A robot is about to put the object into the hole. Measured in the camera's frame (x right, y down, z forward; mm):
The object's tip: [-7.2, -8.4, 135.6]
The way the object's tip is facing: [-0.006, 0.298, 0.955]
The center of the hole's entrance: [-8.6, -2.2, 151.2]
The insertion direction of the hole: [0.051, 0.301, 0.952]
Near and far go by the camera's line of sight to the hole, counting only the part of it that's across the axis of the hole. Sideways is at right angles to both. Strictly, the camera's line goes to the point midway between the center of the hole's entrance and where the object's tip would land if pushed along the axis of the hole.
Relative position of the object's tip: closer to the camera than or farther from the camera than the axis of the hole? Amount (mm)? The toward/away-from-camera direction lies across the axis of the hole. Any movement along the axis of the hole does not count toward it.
0 mm
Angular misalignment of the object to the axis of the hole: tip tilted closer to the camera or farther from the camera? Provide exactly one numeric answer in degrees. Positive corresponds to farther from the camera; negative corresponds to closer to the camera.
1
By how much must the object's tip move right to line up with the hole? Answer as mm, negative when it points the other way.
-2
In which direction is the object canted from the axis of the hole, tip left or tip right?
Left
